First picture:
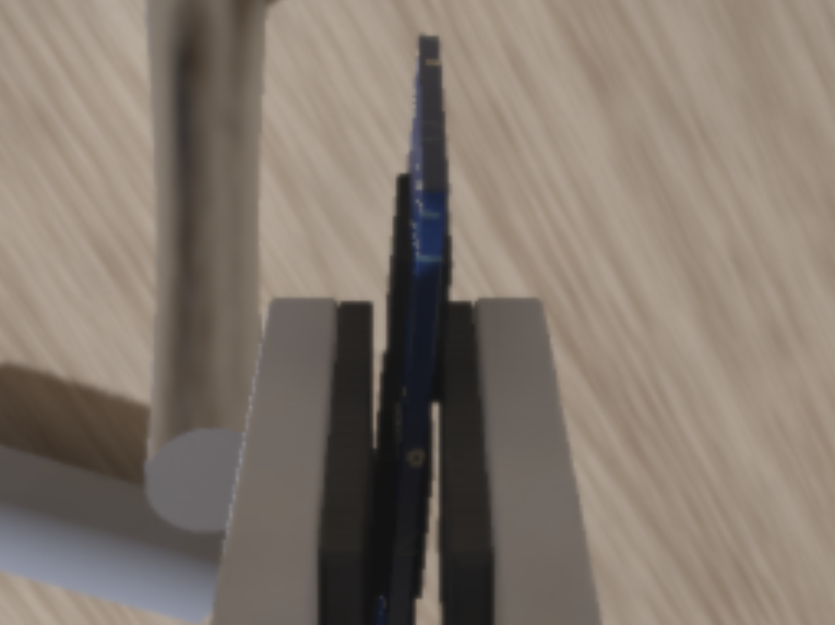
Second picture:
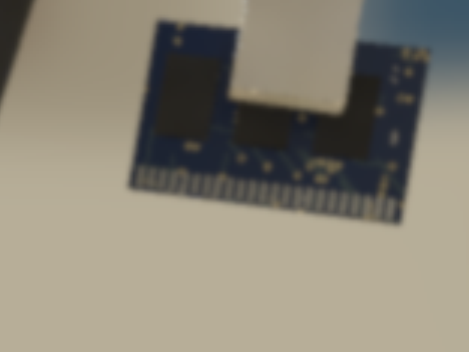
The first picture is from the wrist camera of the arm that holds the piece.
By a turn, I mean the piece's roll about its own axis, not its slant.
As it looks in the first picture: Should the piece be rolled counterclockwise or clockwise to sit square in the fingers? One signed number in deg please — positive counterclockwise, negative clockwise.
+4.6
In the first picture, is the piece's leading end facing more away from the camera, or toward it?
Away
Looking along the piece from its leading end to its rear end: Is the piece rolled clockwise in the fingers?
No
